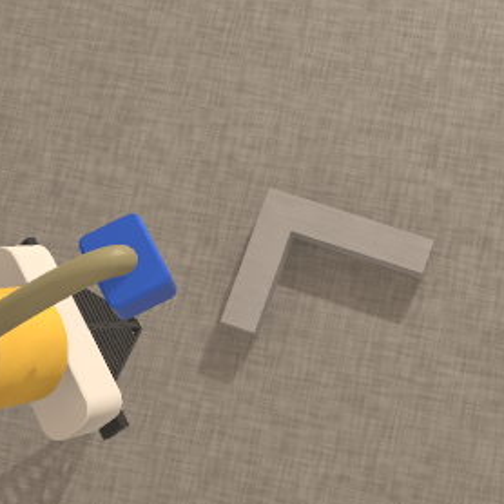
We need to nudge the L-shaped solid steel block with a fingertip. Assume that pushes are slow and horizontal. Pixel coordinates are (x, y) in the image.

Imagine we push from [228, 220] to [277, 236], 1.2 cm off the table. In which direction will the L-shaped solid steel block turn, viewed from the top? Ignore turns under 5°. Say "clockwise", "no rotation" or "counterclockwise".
no rotation
